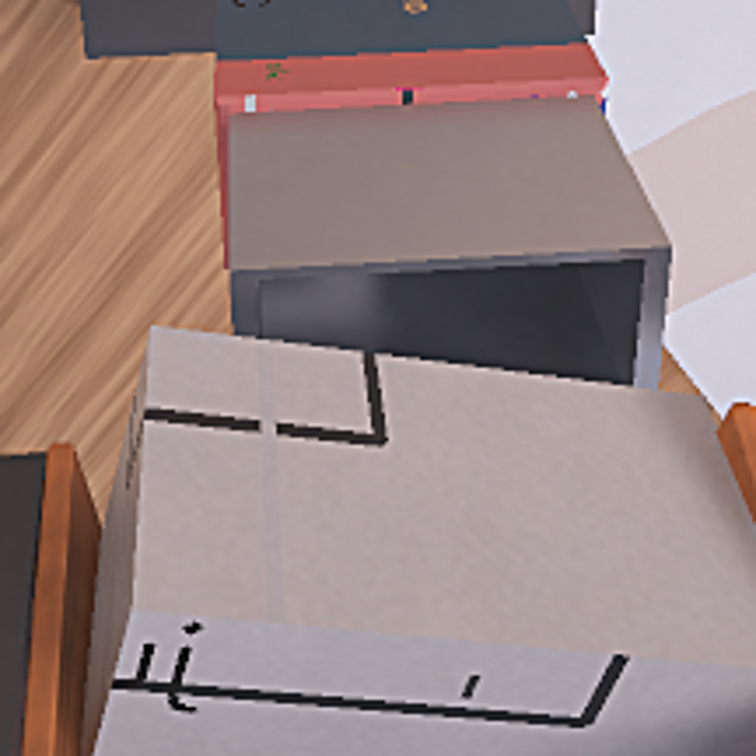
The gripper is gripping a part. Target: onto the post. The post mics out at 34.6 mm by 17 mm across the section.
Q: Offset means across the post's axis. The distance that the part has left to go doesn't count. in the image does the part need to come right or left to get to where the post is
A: right
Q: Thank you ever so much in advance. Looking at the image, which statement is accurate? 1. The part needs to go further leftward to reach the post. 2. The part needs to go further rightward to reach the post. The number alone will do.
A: 2
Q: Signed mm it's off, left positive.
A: 6.0 mm
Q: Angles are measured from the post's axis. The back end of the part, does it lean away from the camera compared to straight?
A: Yes
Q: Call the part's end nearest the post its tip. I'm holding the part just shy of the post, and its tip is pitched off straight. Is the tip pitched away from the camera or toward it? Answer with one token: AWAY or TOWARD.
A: TOWARD
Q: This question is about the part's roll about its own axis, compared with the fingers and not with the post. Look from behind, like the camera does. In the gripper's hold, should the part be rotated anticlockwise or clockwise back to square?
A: It should be rotated anticlockwise by 15 degrees.
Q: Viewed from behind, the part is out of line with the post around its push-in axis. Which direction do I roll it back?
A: Counterclockwise
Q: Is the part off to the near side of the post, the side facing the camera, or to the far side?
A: far
